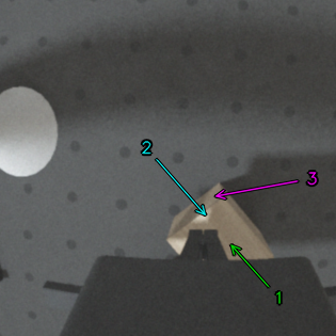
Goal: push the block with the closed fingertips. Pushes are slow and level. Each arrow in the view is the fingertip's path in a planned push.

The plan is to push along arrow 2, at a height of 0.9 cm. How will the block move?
It slides along with almost no turn.
